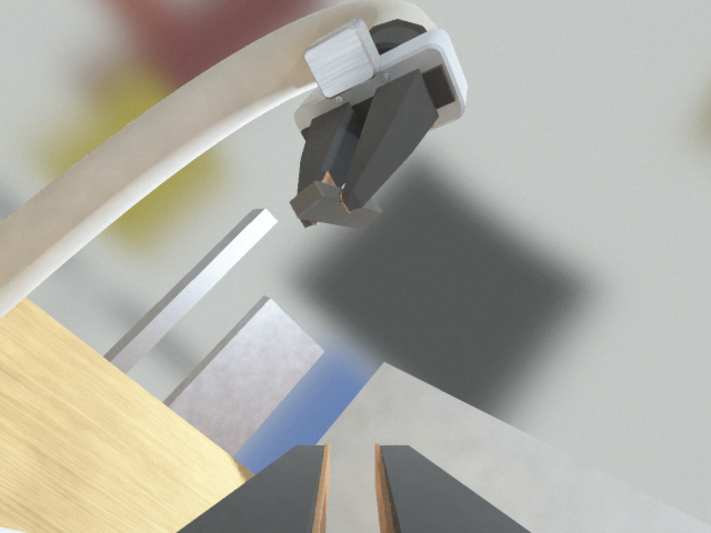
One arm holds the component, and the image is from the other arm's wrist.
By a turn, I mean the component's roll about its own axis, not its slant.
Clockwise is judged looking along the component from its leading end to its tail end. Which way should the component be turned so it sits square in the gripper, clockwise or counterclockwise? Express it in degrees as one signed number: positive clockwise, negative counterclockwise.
16
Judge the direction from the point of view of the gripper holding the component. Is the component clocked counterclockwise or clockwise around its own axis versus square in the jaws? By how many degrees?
clockwise, 16 degrees
